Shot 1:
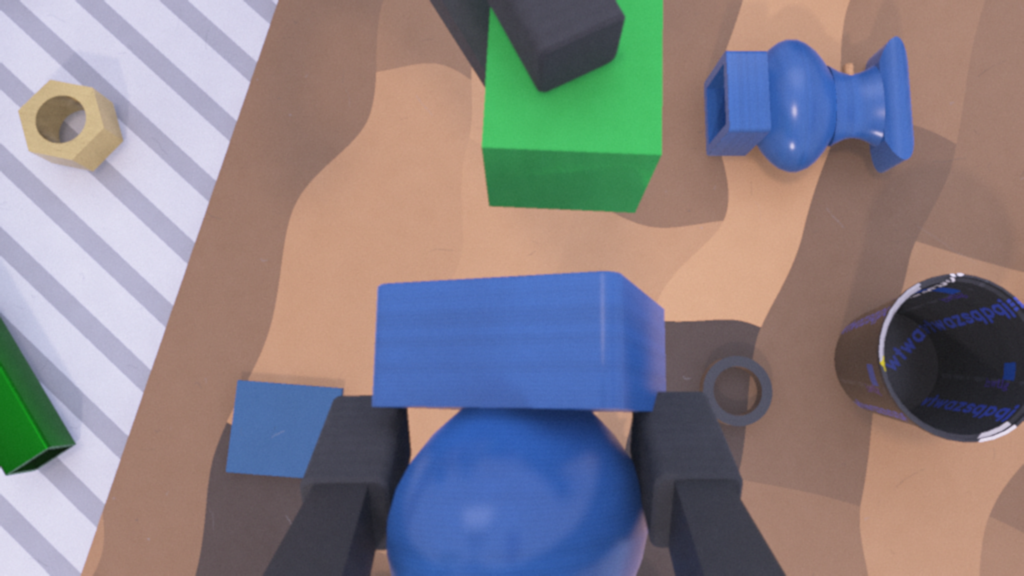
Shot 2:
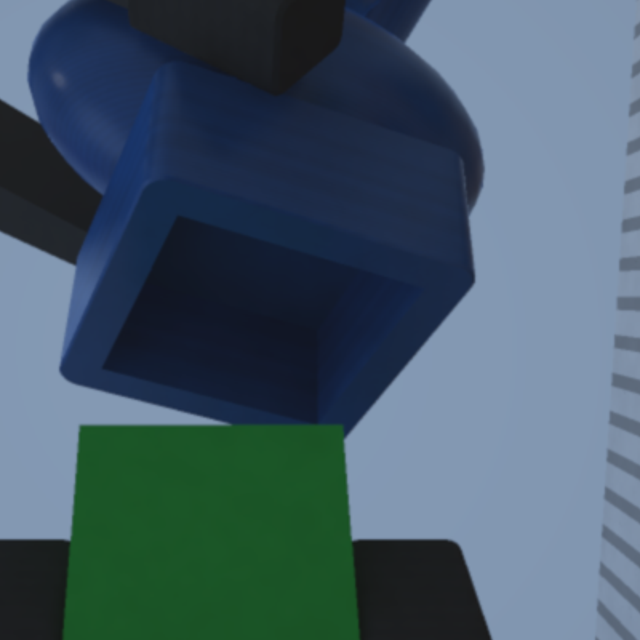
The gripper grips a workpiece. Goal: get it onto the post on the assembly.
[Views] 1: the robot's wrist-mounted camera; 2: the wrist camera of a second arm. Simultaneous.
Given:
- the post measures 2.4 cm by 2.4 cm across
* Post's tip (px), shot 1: (566, 183)
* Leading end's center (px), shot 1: (531, 297)
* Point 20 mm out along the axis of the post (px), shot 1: (561, 315)
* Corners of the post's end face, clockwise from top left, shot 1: (481, 147), (661, 154), (635, 213), (488, 206)
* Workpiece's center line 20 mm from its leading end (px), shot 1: (529, 433)
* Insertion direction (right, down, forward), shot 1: [0.05, -0.97, 0.22]
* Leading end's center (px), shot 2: (254, 330)
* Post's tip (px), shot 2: (211, 490)
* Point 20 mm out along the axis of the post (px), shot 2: (211, 330)
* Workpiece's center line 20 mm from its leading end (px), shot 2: (260, 196)
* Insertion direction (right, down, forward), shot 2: [0.00, 0.81, -0.59]
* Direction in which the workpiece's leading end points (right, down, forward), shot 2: [-0.05, 0.78, -0.62]
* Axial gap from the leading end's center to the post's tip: 16.6 mm
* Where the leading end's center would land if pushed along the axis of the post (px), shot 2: (258, 468)
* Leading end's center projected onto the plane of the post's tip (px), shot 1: (536, 192)
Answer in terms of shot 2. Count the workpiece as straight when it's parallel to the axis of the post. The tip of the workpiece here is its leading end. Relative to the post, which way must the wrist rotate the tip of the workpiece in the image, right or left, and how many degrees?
Right, 3.0 degrees
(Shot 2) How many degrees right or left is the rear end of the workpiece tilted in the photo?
3.0° right.
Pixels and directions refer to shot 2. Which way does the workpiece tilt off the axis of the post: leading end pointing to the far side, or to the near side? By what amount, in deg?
Near side, 2.1 degrees
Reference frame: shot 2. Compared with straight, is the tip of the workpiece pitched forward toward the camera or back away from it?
The tip is pitched forward toward the camera.
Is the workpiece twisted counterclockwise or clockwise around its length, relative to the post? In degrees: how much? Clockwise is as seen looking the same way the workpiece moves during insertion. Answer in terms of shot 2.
Counterclockwise, 20.2 degrees
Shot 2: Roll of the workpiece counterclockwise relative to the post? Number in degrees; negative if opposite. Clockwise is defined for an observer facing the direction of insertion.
20.2
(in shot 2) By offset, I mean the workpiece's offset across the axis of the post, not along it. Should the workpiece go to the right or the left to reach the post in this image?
The left
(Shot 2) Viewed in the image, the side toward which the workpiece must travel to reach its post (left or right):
Left
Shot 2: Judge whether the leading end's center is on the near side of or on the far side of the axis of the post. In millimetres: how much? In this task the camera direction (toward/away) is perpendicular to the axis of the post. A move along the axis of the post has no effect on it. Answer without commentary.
Near side, 4.2 mm
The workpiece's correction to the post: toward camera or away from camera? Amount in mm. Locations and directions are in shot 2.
Away from camera, 4.2 mm.
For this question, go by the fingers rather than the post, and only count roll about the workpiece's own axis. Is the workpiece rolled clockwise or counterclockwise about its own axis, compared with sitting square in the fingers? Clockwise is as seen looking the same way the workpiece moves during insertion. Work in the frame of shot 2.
Counterclockwise
